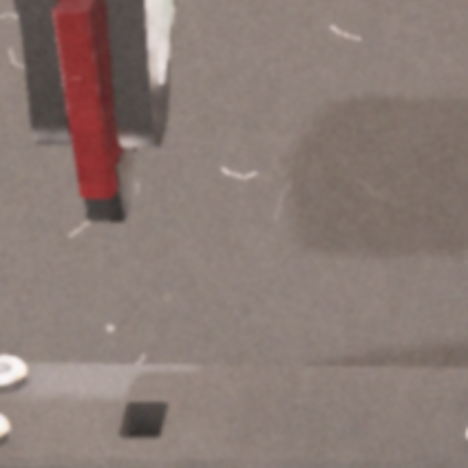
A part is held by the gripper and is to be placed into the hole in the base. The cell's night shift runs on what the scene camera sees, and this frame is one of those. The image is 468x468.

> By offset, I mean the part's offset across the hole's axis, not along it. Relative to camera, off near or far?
Far

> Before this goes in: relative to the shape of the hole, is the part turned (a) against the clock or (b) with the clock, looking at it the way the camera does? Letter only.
b

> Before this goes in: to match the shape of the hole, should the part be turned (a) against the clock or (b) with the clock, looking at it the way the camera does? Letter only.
a

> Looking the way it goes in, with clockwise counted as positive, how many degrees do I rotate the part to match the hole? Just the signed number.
-6

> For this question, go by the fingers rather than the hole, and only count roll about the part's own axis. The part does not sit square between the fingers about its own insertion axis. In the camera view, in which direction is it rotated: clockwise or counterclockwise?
Clockwise

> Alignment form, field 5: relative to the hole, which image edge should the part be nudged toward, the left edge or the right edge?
Right edge

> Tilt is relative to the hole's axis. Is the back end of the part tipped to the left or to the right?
left

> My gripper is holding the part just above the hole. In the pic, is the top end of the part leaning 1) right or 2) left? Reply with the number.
2

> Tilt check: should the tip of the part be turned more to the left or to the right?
left
